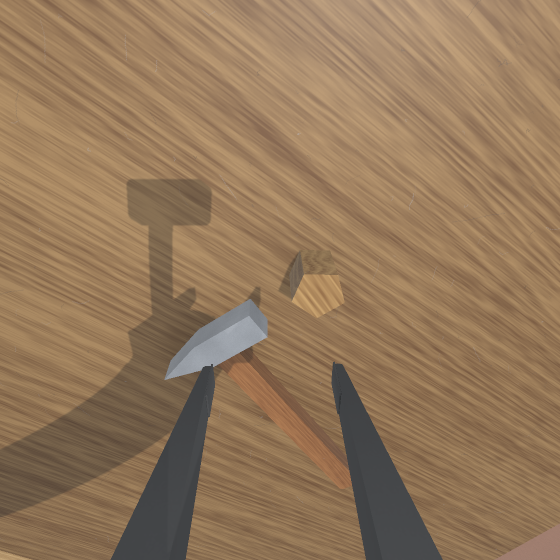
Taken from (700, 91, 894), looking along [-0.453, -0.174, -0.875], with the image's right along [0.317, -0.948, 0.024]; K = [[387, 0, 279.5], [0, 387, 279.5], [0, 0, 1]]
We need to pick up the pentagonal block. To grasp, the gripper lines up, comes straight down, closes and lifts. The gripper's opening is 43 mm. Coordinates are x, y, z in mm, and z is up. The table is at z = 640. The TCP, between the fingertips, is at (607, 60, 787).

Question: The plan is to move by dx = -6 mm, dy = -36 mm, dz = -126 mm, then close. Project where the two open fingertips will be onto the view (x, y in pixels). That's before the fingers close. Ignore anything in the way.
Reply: (287, 262) and (351, 261)

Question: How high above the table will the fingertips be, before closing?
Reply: 21 mm

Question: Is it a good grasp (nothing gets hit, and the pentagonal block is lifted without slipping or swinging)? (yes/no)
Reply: yes
